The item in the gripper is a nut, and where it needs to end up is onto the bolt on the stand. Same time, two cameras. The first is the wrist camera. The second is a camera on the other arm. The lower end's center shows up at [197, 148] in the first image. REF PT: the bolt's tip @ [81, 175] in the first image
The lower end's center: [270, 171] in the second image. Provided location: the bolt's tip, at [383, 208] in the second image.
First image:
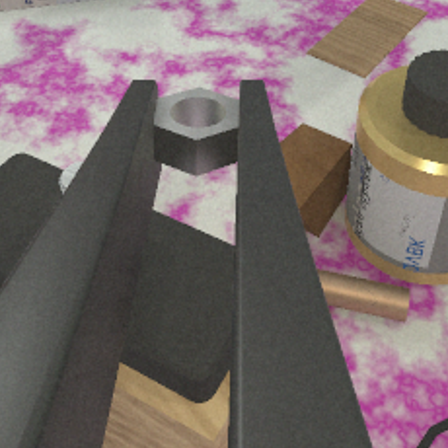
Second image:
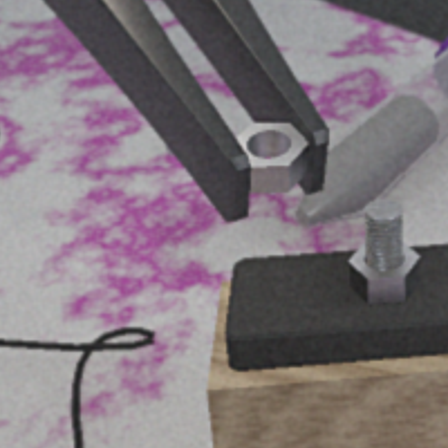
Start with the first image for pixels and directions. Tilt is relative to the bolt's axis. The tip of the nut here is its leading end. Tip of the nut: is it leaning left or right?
Left.
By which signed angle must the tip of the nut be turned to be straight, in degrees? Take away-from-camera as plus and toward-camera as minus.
+8°
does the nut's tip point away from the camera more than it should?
no
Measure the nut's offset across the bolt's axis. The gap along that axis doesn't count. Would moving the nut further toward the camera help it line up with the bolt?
No
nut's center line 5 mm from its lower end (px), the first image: [197, 121]
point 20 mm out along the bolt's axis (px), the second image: [381, 122]
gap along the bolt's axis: 12.9 mm
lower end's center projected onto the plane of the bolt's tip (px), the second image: [274, 228]
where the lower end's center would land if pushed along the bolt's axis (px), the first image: [201, 203]
